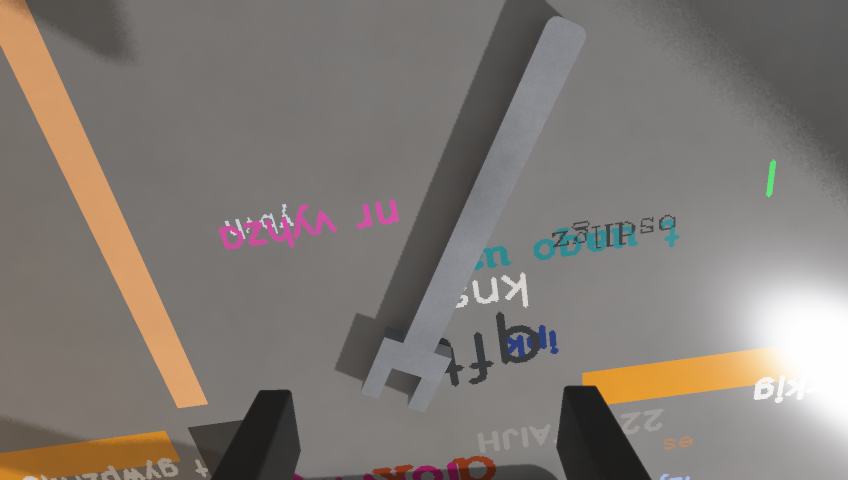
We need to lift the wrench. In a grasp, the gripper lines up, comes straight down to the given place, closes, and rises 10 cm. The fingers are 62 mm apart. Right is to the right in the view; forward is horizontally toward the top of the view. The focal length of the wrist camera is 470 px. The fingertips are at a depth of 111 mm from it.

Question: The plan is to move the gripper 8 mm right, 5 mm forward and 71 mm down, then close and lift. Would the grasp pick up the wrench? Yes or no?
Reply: No

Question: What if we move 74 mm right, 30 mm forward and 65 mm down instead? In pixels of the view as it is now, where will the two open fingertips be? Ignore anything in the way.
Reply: (552, 209) and (735, 206)

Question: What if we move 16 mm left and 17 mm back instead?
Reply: (239, 475) and (487, 472)

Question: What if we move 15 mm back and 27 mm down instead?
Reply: (323, 393) and (530, 390)
